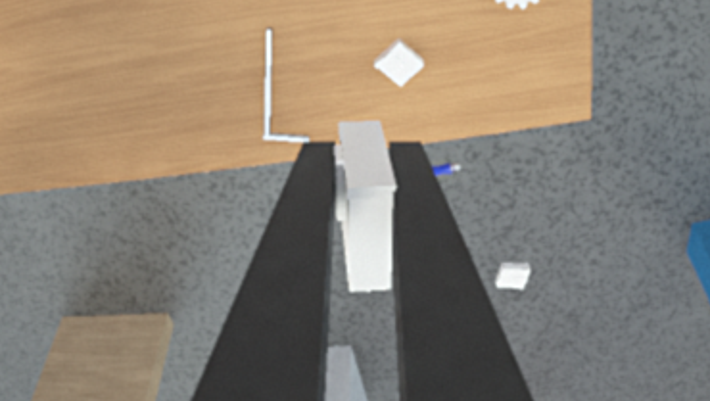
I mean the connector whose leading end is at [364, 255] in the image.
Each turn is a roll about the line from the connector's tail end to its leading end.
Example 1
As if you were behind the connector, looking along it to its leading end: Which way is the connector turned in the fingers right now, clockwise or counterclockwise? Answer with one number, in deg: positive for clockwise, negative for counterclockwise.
-5
